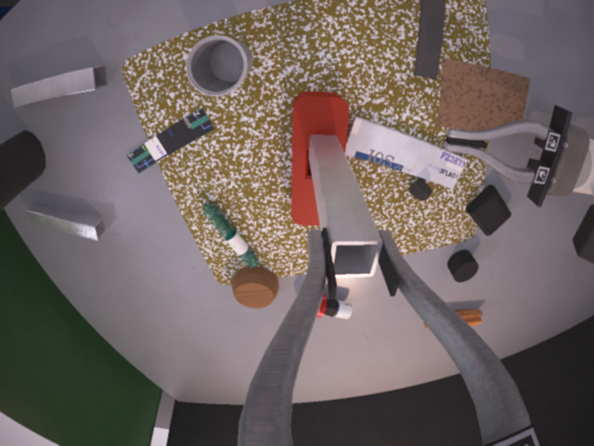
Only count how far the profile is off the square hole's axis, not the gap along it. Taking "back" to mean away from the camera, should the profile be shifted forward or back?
back
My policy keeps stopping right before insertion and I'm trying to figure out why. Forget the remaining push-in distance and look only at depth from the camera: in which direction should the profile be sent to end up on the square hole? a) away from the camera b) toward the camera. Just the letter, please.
a
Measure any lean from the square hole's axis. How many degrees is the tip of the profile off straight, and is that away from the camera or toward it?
2°, toward the camera
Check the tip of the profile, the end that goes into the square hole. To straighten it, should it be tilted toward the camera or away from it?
Away from it
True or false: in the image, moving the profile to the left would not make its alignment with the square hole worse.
True
